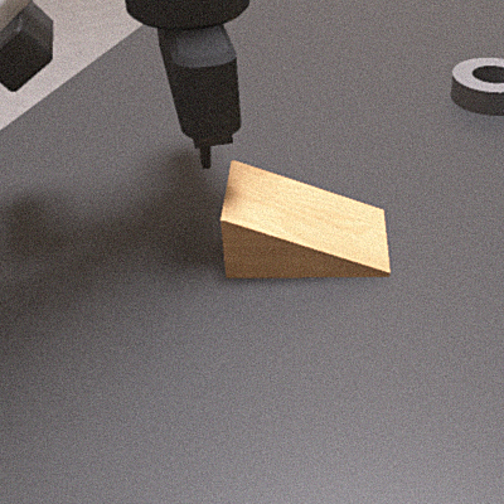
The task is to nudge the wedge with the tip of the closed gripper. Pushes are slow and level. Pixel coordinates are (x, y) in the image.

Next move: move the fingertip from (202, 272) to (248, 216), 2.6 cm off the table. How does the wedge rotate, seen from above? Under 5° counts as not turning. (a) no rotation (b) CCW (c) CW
c
